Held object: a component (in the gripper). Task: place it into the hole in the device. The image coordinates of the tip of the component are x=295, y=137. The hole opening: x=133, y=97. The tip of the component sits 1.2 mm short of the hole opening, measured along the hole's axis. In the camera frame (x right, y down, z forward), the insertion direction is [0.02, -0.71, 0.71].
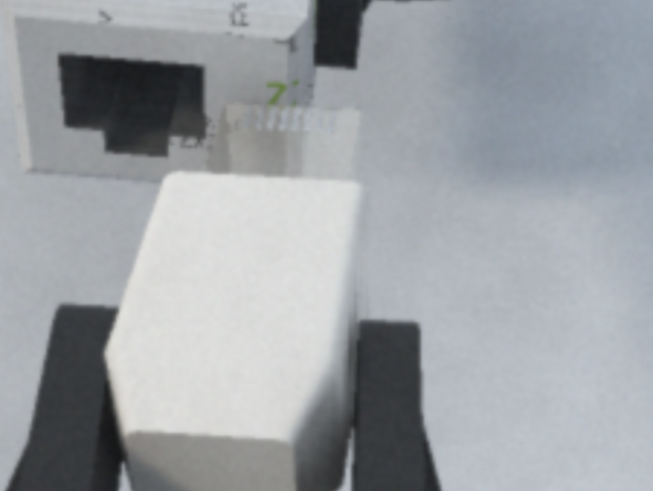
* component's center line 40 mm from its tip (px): x=216, y=470
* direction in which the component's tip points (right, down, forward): [0.07, -0.71, 0.70]
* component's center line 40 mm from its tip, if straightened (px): x=250, y=470
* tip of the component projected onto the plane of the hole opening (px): x=296, y=130

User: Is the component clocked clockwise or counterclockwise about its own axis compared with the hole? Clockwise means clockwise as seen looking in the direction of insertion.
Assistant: counterclockwise

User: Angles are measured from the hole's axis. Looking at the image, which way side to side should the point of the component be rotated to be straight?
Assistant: Left
